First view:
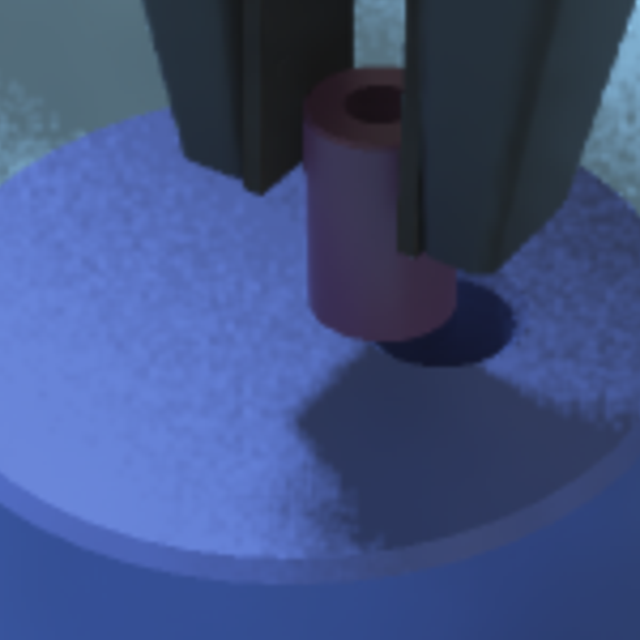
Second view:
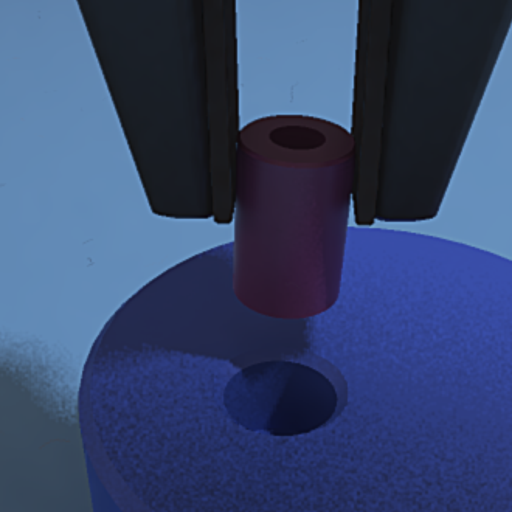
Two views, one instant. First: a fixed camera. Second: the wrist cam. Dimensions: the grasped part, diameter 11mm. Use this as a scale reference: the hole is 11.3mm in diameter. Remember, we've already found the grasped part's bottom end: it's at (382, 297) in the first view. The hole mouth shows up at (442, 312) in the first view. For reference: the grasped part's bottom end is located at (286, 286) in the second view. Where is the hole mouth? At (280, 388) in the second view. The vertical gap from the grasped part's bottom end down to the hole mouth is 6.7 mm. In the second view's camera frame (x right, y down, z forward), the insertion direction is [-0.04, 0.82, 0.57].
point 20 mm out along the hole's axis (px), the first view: (444, 90)
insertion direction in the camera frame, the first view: [-0.01, 0.70, 0.71]
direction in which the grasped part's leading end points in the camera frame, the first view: [-0.01, 0.73, 0.68]
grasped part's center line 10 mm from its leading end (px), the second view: (292, 200)
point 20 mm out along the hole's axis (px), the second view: (288, 206)
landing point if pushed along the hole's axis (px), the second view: (284, 338)
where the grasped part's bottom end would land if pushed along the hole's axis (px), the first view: (383, 368)
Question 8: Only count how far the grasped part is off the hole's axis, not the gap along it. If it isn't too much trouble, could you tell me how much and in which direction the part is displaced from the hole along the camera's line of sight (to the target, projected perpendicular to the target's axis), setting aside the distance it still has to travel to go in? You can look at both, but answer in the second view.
8.2 mm away from the camera
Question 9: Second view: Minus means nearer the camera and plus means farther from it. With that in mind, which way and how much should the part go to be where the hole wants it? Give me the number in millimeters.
-8.2 mm
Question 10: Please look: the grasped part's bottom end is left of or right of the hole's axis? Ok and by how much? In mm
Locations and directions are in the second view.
right, 0.1 mm
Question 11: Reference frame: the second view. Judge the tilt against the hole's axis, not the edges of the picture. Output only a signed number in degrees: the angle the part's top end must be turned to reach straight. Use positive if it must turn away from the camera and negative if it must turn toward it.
2
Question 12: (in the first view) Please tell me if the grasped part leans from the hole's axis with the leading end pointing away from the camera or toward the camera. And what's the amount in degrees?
toward, 2°
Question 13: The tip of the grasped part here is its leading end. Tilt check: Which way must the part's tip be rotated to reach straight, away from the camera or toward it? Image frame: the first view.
The tip must be rotated 2° away from the camera.
